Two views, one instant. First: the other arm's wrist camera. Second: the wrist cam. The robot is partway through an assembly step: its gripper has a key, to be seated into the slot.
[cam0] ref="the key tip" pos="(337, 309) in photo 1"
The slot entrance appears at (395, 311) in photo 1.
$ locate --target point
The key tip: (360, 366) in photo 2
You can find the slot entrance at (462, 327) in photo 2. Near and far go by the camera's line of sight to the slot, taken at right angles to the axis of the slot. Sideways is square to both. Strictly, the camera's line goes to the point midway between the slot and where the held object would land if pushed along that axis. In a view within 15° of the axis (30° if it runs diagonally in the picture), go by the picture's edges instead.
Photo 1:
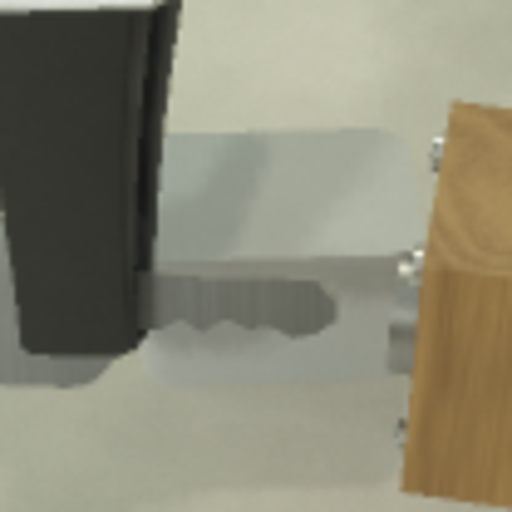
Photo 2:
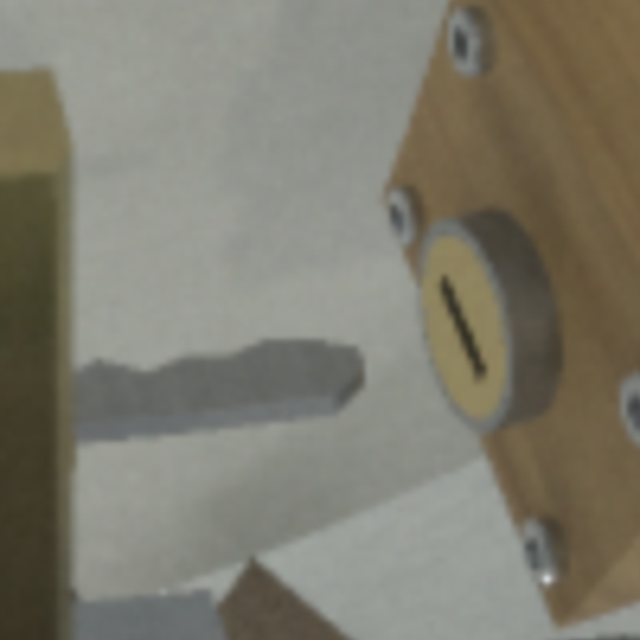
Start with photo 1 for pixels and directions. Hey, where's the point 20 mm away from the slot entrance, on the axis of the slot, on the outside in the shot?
(256, 292)

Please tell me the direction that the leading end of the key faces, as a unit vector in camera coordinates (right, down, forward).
[0.98, 0.04, -0.21]

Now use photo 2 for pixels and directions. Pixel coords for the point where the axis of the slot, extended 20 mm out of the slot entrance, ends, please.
(210, 385)

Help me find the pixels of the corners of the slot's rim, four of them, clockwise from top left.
(445, 271), (487, 369), (479, 384), (438, 286)

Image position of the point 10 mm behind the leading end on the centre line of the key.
(229, 383)

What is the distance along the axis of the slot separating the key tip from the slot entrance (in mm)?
8.1

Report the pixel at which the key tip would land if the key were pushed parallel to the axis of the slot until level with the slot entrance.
(458, 341)

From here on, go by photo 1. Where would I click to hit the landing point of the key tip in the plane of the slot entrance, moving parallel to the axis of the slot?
(394, 317)

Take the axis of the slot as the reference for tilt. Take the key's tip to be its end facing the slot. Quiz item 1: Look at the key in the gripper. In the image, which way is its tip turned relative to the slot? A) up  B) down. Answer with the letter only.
A

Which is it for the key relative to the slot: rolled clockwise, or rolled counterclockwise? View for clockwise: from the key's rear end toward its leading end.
counterclockwise

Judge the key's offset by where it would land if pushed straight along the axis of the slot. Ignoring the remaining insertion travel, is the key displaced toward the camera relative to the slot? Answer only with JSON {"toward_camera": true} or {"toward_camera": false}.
{"toward_camera": true}

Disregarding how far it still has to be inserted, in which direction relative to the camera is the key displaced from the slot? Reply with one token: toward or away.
toward

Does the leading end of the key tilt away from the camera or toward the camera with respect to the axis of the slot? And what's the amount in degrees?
3.2° toward

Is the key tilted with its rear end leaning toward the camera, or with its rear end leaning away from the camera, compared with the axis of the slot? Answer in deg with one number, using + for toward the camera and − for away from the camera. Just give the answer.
-3.2

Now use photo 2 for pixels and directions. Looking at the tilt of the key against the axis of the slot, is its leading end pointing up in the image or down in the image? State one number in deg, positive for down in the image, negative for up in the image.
5.0

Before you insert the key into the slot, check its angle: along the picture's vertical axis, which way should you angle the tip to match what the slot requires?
Up

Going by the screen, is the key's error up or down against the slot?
The error is down on the screen.

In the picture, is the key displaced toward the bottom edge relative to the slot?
Yes
